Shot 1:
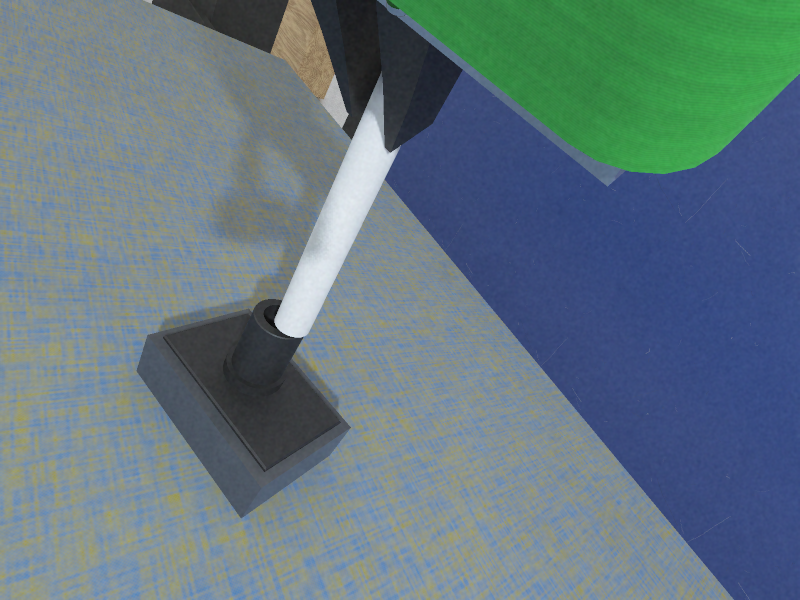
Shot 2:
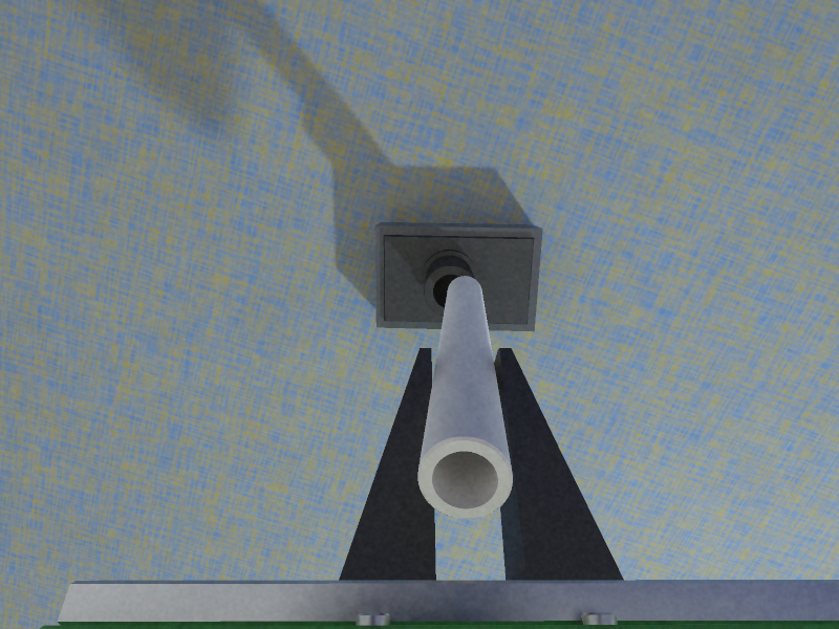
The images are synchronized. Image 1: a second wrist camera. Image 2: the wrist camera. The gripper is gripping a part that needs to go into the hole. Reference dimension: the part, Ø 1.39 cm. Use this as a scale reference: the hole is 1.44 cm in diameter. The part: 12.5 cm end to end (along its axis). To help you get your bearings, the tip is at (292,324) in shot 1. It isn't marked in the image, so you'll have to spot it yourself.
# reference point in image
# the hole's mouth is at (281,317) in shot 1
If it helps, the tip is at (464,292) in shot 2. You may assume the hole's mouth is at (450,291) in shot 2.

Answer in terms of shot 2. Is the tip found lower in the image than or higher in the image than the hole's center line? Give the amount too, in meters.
0.0000 m
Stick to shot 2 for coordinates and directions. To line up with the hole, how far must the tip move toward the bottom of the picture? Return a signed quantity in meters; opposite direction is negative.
0.0000
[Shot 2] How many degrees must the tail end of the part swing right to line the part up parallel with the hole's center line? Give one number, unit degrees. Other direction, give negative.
+3.1
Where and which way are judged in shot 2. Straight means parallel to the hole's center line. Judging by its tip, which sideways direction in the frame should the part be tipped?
Left
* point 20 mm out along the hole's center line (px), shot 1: (301,280)
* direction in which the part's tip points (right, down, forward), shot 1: [-0.45, 0.75, 0.49]
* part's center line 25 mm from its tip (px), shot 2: (464,308)
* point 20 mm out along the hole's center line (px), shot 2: (452,303)
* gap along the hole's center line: 0.0017 m
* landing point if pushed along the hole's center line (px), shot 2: (464,292)
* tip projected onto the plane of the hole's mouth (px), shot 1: (290,327)
